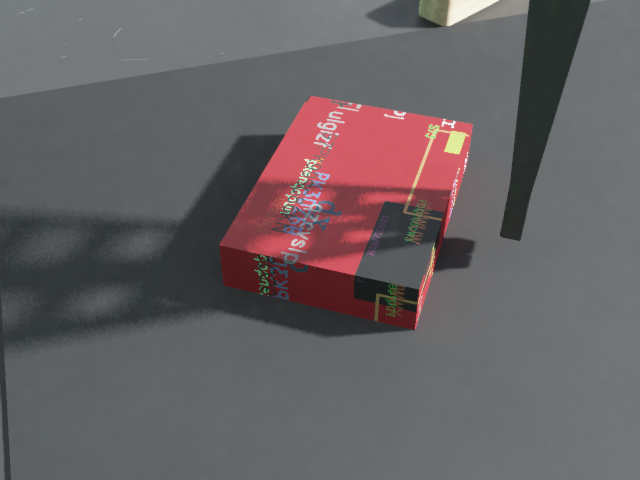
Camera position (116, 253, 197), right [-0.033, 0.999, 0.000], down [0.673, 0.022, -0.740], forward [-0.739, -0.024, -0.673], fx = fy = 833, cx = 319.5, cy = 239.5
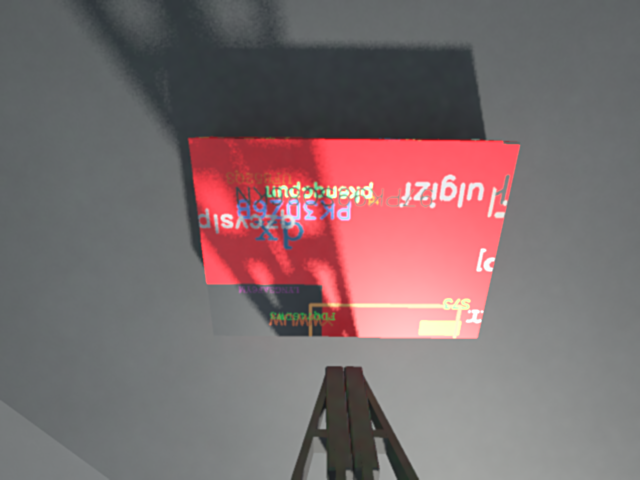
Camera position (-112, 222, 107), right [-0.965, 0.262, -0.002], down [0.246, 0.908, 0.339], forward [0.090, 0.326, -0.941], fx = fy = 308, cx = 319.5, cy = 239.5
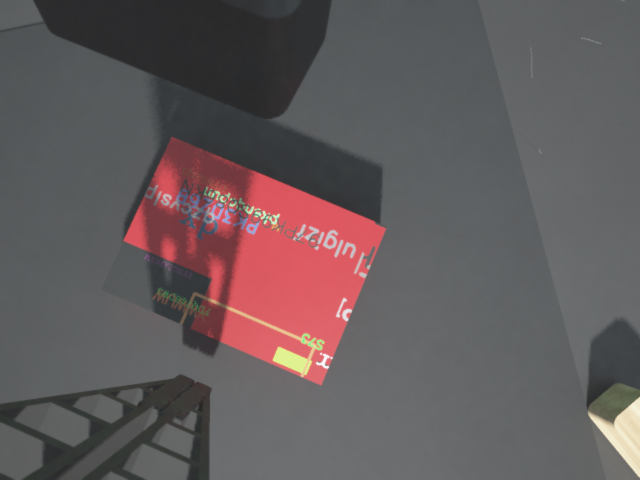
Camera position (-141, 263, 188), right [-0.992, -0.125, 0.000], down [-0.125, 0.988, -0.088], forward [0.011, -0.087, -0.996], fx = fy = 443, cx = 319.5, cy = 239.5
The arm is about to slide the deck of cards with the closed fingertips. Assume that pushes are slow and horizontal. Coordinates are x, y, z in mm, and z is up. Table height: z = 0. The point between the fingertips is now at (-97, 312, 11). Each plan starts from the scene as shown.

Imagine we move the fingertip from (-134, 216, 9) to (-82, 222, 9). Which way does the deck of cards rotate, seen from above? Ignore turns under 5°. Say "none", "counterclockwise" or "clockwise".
counterclockwise

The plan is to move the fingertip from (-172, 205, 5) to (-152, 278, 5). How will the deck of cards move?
It slides, and turns clockwise by about 35° (seen from above).

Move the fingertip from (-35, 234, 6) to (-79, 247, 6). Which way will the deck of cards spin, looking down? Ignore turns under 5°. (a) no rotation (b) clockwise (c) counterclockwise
a

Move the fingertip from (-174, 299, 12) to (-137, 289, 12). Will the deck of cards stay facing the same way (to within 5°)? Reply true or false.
false

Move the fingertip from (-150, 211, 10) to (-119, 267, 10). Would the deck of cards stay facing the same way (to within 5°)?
No

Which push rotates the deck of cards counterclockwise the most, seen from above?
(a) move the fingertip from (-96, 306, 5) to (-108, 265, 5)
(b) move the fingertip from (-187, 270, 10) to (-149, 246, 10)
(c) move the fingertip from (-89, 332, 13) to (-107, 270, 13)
(b)

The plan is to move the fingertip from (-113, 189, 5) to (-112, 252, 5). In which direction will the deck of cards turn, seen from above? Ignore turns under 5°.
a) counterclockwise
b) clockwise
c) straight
c

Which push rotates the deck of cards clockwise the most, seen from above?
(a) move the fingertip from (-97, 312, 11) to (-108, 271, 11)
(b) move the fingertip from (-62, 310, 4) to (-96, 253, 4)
(b)

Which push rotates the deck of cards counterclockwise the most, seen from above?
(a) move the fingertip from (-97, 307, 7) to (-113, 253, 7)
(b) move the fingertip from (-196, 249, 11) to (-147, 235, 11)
(b)
